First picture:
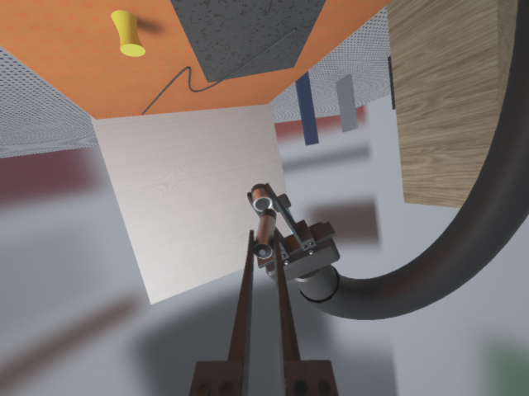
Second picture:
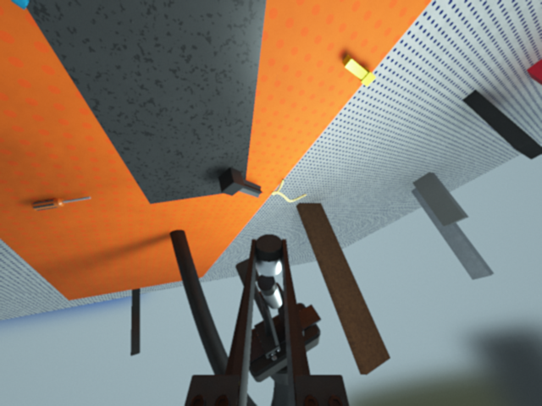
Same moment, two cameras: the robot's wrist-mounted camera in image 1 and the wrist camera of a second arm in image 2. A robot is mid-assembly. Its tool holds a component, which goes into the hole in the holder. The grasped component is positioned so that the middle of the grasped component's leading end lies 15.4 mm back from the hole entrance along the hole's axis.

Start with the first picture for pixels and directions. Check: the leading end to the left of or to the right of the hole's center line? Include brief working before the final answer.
Leading end at (268, 214), hole at (263, 204)
Gap along the axis ≈ 15.4 mm
Pushed straight in, it lands at (266, 204)
Its miss has a component of 2.9 px to the right
Scale that way ≈ 1.02 px/mm
Offset = 2.9 / 1.02 = 2.8 mm
Final answer: right
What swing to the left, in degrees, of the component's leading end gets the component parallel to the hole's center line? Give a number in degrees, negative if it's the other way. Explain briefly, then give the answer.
Leading end at (268, 214)
50 mm back along its center line: (262, 251)
If it were straight, that would be at (280, 259)
The difference has a component of 15.3 px to the left
At about 1.38 px/mm, that's 15.3 / 1.38 = 11.1 mm
Its back end leans asin(11.1 / 50) = 13° that way, so its leading end points to the right
Final answer: +13
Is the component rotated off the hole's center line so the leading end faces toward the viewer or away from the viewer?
away
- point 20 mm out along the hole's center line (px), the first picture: (266, 218)
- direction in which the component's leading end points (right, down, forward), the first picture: [0.11, -0.45, 0.89]
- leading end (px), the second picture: (265, 281)
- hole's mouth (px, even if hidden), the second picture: (269, 266)
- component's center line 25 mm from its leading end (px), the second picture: (270, 292)
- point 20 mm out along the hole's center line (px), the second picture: (269, 283)
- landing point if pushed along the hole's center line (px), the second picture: (265, 267)
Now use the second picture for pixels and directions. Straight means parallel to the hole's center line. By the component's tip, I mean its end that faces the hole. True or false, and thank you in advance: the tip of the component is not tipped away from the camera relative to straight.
True
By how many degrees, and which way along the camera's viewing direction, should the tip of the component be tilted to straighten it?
16° away from the camera
